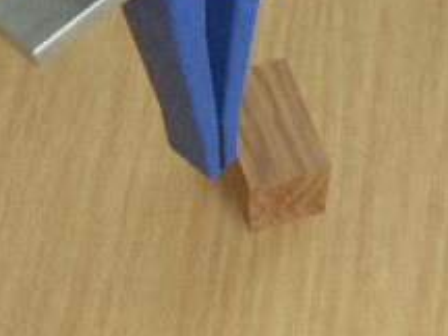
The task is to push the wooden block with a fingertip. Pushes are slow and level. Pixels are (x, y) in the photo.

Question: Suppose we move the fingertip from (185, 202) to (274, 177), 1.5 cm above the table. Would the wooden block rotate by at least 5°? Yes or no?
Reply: Yes
